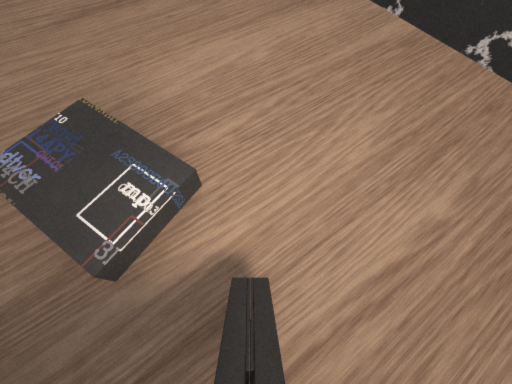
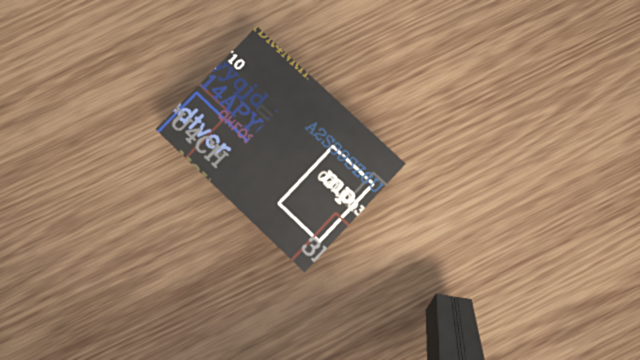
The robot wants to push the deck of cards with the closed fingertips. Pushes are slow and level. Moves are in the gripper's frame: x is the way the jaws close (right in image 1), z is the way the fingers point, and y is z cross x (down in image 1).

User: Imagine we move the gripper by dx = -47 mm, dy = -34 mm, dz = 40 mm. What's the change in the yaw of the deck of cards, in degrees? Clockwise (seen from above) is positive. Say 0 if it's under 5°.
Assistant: -12
